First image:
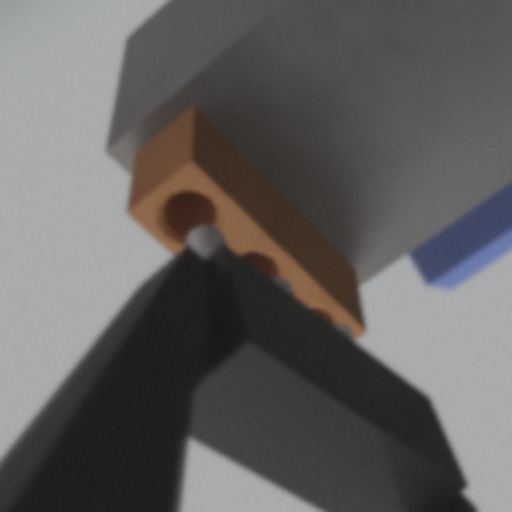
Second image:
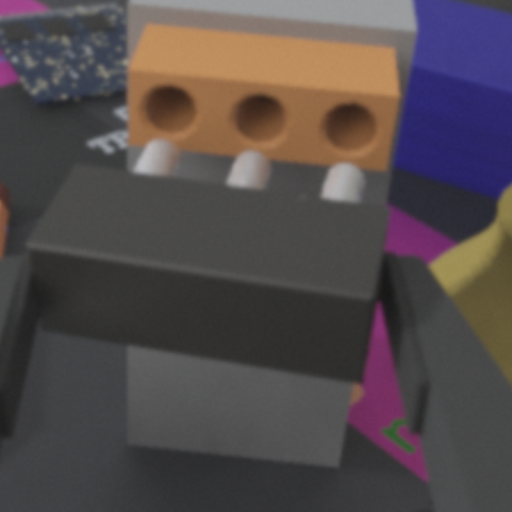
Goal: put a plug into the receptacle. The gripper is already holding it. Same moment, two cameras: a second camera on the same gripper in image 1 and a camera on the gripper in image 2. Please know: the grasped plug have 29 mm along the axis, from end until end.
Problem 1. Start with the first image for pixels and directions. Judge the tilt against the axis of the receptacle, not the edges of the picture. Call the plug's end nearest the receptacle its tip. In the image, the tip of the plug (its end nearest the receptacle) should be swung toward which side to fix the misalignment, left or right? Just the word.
right

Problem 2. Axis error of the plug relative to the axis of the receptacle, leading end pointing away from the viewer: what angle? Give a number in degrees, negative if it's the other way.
-3

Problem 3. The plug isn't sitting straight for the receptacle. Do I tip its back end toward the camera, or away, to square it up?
Toward

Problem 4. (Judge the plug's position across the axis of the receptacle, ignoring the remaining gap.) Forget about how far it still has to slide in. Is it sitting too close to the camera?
Yes

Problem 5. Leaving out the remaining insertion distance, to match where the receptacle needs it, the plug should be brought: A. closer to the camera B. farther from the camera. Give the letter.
B

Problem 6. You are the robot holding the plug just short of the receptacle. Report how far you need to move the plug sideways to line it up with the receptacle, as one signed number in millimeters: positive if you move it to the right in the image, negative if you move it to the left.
-3 mm

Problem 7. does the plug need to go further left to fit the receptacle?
yes

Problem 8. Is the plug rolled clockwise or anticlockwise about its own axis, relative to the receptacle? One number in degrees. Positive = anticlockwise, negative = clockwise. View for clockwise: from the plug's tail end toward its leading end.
3
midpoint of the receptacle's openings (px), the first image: (253, 276)
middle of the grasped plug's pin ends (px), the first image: (274, 292)
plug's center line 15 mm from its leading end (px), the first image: (299, 371)
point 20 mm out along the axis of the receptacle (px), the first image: (257, 373)
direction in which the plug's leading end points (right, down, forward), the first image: [-0.25, -0.67, 0.70]
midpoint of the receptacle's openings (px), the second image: (259, 121)
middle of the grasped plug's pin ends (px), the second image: (253, 166)
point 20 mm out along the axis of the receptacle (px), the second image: (248, 201)
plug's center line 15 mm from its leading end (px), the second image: (226, 237)
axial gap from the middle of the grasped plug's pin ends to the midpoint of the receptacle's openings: 6 mm
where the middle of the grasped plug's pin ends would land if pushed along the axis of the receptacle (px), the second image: (257, 142)
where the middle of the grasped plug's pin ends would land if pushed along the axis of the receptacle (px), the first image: (272, 263)
